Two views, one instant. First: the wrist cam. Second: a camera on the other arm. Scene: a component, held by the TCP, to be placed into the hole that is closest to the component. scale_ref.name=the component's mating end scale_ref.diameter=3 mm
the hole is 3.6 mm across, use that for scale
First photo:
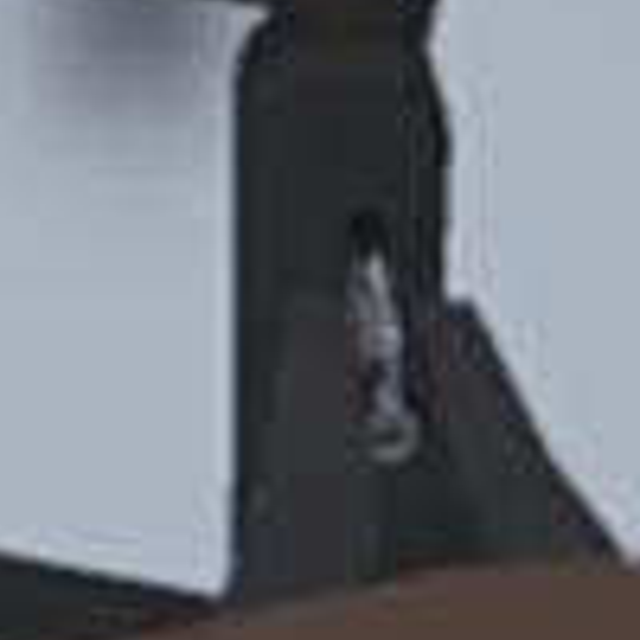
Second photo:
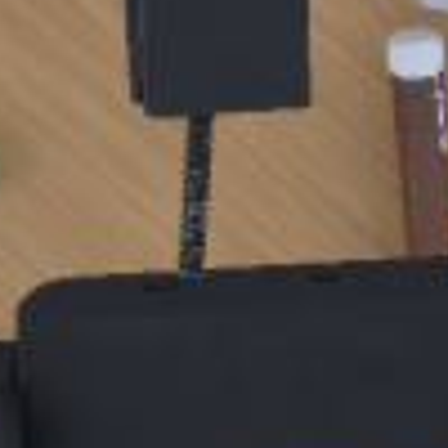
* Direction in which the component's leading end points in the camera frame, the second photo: [-0.07, 0.93, 0.36]
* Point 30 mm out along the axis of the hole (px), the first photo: (394, 386)
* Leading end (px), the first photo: (369, 272)
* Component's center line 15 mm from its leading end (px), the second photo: (200, 129)
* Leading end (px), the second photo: (190, 274)
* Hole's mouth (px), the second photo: (159, 285)
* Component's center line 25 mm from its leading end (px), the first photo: (388, 425)

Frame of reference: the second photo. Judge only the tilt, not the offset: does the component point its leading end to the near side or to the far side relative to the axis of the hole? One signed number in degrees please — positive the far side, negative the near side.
-1
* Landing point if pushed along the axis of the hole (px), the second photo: (190, 283)
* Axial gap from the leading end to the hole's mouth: 0.09 cm
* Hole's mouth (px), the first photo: (369, 232)
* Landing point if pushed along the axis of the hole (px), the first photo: (368, 268)

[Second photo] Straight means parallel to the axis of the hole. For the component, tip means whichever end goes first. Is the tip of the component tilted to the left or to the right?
The tip is tilted to the left.

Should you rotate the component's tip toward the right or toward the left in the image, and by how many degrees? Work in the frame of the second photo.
Toward the right, 4°
